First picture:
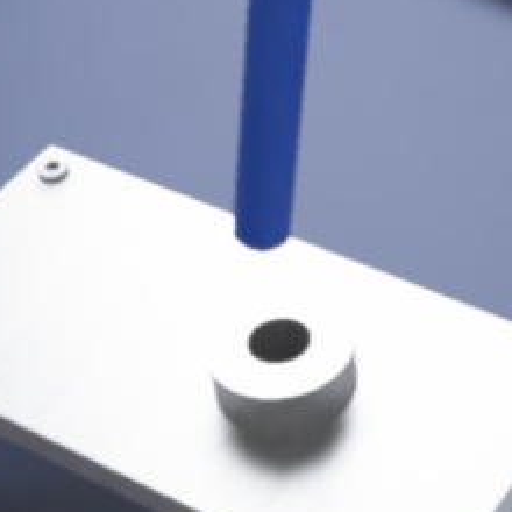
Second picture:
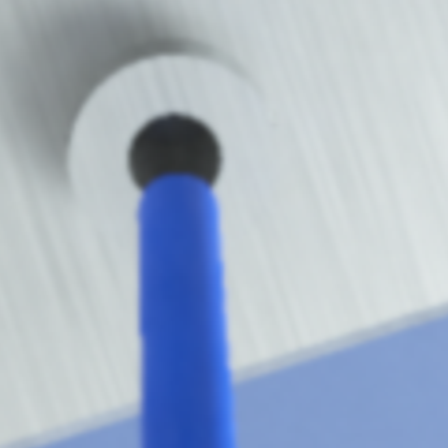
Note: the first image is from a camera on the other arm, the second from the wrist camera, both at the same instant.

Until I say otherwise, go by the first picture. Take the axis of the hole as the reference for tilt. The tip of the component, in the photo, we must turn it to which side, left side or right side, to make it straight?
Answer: right
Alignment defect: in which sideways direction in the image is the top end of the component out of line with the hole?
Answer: Right
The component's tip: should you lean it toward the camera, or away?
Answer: away
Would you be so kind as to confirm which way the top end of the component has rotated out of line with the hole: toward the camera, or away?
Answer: Away
